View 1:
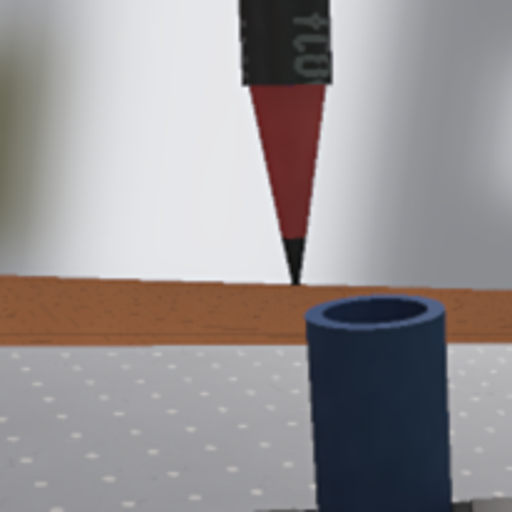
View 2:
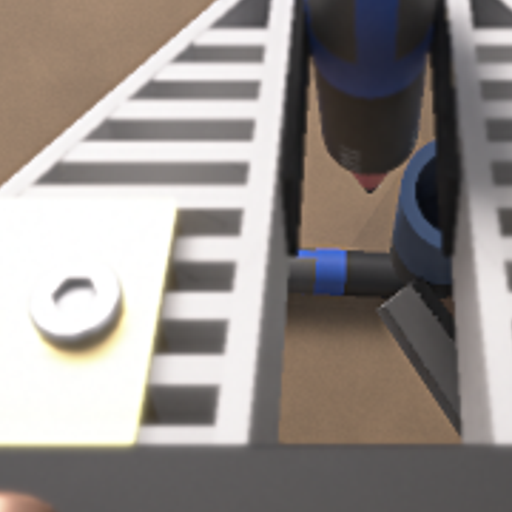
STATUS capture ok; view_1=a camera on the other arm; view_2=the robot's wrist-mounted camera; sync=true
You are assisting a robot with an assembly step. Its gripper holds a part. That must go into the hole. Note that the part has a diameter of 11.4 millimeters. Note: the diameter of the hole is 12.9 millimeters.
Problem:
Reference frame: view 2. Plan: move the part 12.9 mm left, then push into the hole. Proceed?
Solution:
No. That move goes the wrong way. Tilt the part's tail end 2.5° toward the bottom of the picture, pivoting on its leading end. Move the part 12.9 mm right. Then guide it straight in.
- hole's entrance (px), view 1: [375, 310]
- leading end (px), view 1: [295, 285]
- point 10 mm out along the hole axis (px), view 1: [371, 229]
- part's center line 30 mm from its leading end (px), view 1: [286, 48]
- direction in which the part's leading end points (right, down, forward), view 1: [0.02, 0.99, 0.13]
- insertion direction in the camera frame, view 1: [0.04, 0.98, 0.17]
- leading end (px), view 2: [370, 190]
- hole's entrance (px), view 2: [460, 192]
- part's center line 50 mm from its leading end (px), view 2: [370, 42]
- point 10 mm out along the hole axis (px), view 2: [467, 174]
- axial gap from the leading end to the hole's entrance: 1.9 mm
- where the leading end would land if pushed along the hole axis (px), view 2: [369, 193]
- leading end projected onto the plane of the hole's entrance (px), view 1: [296, 299]

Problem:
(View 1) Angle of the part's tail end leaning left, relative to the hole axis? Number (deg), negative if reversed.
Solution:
-1.1
